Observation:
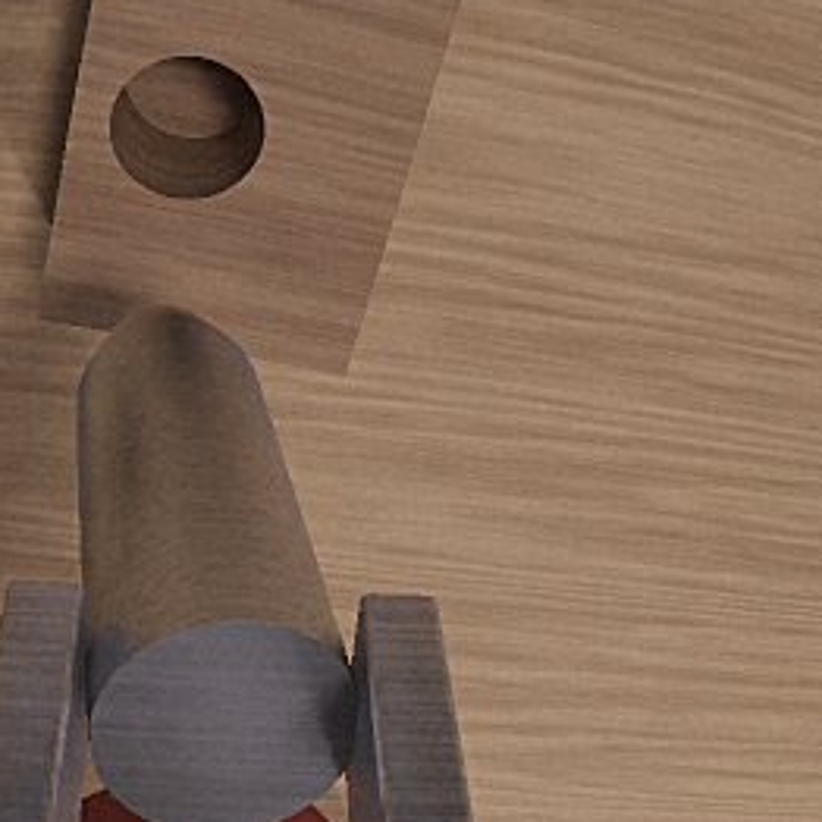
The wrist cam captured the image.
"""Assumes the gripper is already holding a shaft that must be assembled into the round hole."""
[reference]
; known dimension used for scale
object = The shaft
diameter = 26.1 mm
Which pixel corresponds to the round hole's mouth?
(187, 129)
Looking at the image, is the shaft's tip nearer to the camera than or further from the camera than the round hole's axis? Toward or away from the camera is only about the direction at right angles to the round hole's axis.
Further
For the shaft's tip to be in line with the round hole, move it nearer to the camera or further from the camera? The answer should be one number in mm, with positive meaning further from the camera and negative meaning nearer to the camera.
-17.1
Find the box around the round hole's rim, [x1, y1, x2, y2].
[109, 56, 264, 199]
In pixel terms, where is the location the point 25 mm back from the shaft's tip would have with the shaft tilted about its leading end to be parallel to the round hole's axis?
(151, 454)
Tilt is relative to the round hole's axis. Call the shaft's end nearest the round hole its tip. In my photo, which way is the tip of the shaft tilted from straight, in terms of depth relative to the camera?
Away from the camera
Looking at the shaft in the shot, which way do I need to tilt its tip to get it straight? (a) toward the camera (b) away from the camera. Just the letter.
a
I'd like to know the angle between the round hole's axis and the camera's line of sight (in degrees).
21
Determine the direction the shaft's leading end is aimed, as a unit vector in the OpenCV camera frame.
[-0.15, -0.53, 0.84]
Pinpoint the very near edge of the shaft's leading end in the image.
(166, 305)
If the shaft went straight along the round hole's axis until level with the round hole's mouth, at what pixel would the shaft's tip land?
(178, 213)
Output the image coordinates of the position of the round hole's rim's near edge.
(196, 56)
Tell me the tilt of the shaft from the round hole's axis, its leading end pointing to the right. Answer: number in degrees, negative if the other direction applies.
-6
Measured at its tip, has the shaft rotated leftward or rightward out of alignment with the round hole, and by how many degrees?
Leftward, 6°
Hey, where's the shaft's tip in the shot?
(161, 360)
